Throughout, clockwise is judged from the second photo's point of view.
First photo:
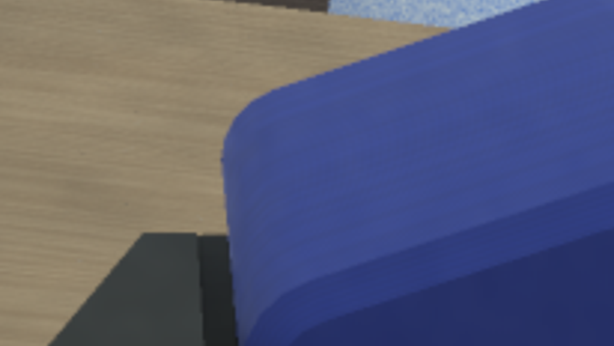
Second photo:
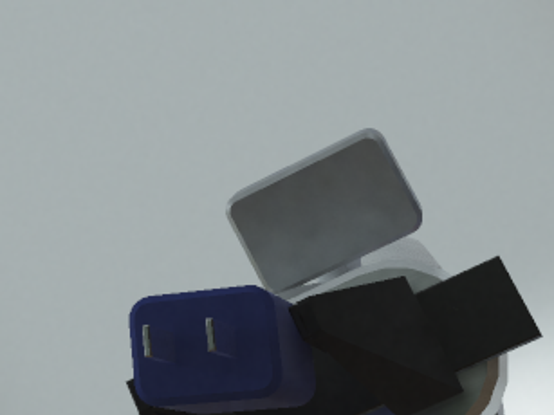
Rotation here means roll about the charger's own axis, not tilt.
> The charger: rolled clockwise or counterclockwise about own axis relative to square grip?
clockwise
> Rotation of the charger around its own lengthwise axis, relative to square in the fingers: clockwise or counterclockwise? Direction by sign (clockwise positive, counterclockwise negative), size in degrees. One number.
19
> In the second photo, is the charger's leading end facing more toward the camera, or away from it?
toward
